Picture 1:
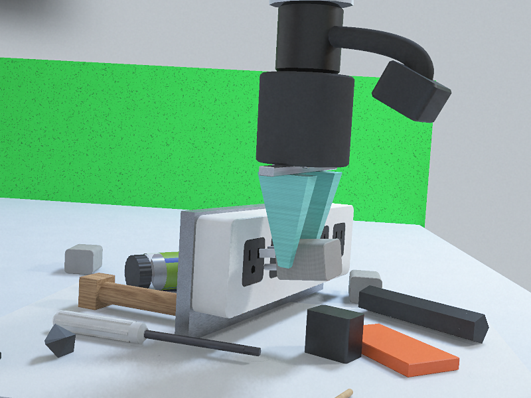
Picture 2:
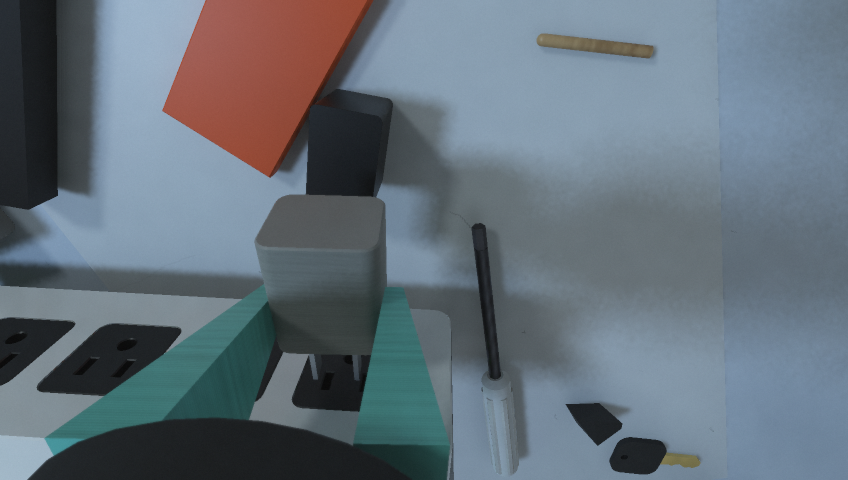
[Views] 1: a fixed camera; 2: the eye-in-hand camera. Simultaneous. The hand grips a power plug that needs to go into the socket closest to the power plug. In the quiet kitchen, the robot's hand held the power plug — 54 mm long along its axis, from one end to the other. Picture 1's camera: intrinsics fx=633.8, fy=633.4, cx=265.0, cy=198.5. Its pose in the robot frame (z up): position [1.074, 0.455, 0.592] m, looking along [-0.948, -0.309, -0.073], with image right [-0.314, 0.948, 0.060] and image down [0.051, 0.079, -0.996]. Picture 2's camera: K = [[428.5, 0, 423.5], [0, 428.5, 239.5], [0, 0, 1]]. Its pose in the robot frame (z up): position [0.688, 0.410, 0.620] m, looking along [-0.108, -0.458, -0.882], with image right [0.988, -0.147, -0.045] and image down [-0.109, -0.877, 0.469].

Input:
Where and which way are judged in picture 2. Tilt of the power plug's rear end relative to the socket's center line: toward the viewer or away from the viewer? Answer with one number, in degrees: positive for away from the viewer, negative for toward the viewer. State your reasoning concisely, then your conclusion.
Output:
If it were straight, the power plug would be seen about 47° from end-on
It's seen about 40° from end-on
Its rear end leans 47 - 40 = 7° toward the viewer, so its tip points away from the viewer
Answer: -7

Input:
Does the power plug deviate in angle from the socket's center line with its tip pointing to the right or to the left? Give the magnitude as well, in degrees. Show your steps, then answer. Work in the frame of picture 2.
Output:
Tip at (340, 359)
50 mm back along its center line: (325, 232)
If it were straight, that would be at (330, 220)
The difference has a component of 4.8 px to the left
At about 3.86 px/mm, that's 4.8 / 3.86 = 1.2 mm
Its rear end leans asin(1.2 / 50) = 1° that way, so its tip points to the right
Answer: right, 1 deg

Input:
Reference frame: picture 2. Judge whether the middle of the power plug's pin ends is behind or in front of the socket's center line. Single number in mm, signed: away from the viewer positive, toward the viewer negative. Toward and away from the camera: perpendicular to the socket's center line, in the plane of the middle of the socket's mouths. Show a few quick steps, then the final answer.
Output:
Picture 2: tip at (340, 359), socket at (349, 369)
Picture 1: tip at (264, 258), socket at (253, 261)
Let g be the gap along the axis, d the offset away from picture 2's camera, and s the offset to the right in picture 2
s ≈ -2.7 mm
In picture 2 it looks 3.7 mm out along the axis: 0.71 g + 0.7 d + 0.01 s = 3.7
In picture 1 it looks -3.1 mm across the axis (down is positive): 0.9 d + 0.44 s = -3.1
Solving: g = 7.3 mm, d = -2.1 mm
Answer: -2.1
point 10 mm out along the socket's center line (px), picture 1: (266, 263)
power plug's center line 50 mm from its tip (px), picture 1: (327, 259)
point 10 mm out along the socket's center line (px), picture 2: (348, 347)
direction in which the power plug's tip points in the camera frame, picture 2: [-0.04, 0.82, 0.58]
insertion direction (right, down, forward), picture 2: [-0.04, 0.88, 0.47]
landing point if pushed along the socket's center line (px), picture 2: (341, 375)
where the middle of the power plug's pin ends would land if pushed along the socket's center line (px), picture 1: (255, 257)

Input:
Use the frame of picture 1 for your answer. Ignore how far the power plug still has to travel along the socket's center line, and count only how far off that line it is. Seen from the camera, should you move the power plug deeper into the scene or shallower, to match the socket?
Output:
Shallower

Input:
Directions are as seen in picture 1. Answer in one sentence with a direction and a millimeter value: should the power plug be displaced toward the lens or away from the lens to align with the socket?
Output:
It should be displaced 1.5 mm toward the lens.
